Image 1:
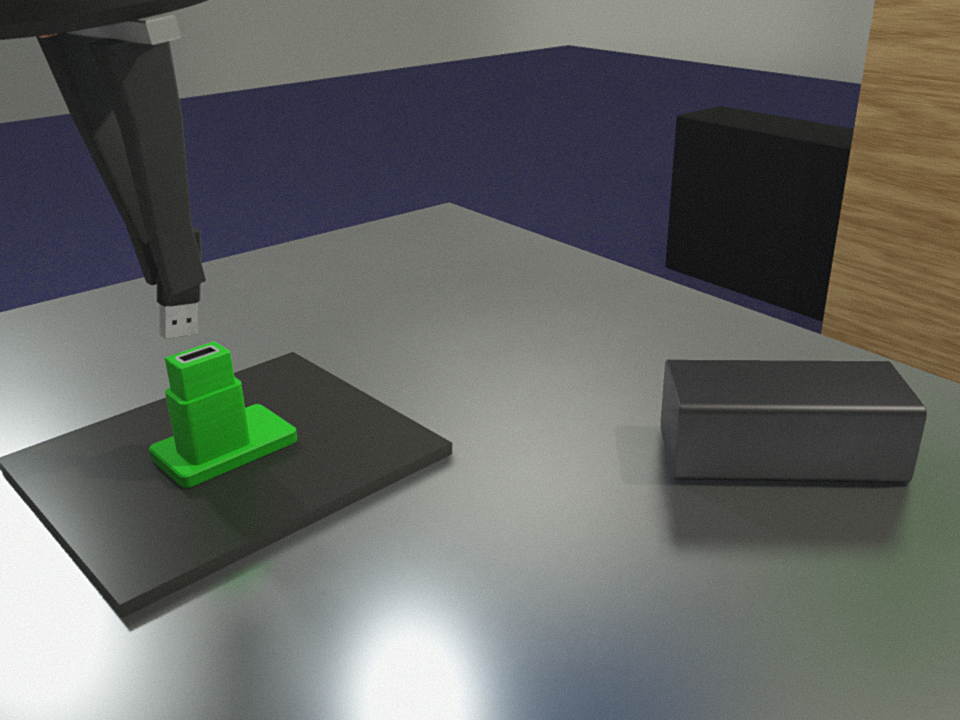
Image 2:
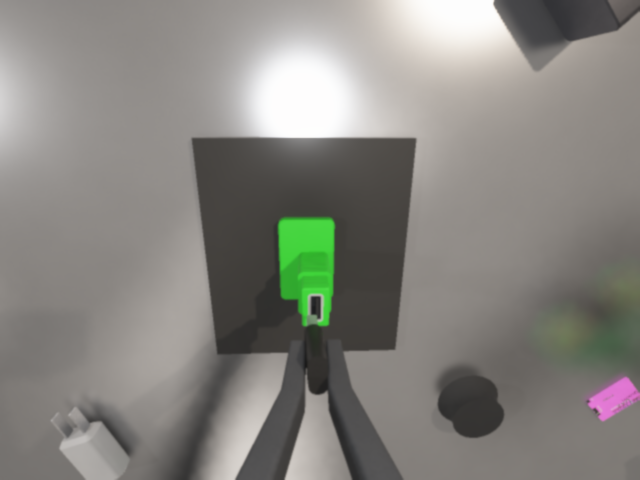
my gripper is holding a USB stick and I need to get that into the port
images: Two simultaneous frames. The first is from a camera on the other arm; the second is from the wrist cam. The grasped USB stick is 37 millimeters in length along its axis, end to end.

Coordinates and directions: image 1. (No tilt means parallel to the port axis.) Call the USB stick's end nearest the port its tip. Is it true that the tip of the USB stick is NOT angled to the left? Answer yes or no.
no
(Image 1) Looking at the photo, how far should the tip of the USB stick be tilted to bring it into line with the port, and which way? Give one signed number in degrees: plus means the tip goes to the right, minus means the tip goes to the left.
9.7°
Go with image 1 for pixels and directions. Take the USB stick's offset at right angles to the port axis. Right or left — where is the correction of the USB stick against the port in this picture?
Right
